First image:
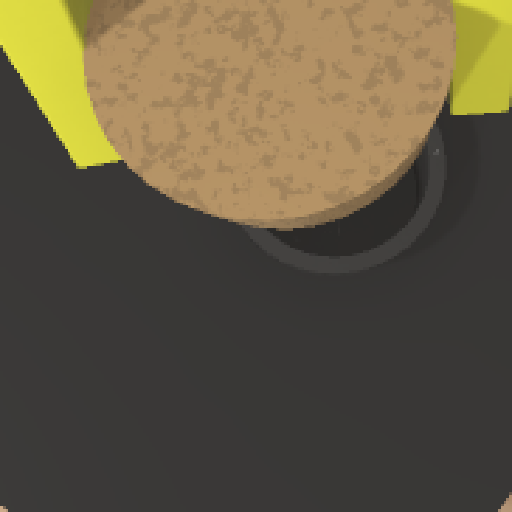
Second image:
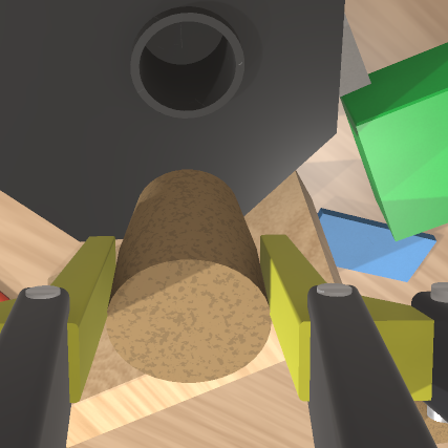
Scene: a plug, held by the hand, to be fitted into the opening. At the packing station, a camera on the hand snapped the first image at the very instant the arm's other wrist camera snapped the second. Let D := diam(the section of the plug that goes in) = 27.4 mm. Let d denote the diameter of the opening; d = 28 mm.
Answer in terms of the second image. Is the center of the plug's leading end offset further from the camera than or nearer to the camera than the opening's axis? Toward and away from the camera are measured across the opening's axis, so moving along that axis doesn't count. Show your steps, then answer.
Leading end at [187, 213], opening at [187, 67]
Gap along the axis ≈ 68.3 mm
Pushed straight in, it lands at [174, 78]
Its miss has a component of 9.8 px further from the camera
Scale that way ≈ 3.17 px/mm
Offset = 9.8 / 3.17 = 3.1 mm
Answer: further
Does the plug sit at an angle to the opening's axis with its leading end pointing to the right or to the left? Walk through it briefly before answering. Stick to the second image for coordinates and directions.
Leading end at [187, 213]
30 mm back along its center line: [188, 308]
If it were straight, that would be at [196, 308]
The difference has a component of 7.9 px to the left
At about 5.54 px/mm, that's 7.9 / 5.54 = 1.4 mm
Its tail end leans asin(1.4 / 30) = 3° that way, so its leading end points to the right
Answer: right
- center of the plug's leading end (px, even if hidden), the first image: [300, 114]
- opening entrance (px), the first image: [335, 166]
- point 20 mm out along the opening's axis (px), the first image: [334, 147]
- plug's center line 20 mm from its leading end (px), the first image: [283, 76]
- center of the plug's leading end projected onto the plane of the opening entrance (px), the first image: [312, 191]
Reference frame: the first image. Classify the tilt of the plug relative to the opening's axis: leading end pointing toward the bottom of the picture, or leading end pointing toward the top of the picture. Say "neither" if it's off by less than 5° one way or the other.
neither
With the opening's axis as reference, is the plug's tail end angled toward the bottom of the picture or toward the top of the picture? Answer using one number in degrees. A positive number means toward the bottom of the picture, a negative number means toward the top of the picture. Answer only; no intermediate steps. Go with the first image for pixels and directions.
0
